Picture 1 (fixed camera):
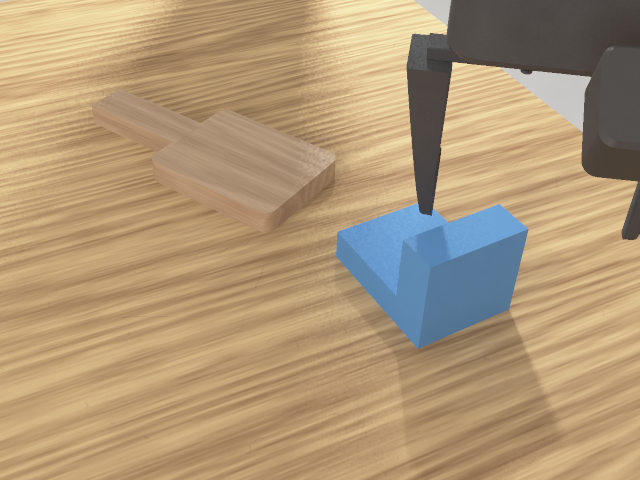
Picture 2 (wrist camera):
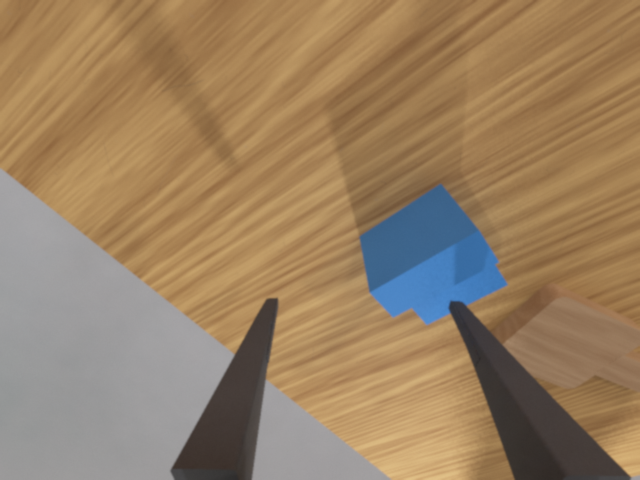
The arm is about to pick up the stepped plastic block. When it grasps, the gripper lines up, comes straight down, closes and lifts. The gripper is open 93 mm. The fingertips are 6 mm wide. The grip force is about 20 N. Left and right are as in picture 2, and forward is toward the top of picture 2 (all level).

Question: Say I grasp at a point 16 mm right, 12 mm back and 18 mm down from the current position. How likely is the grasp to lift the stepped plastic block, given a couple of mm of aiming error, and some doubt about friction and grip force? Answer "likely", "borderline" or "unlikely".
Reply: unlikely
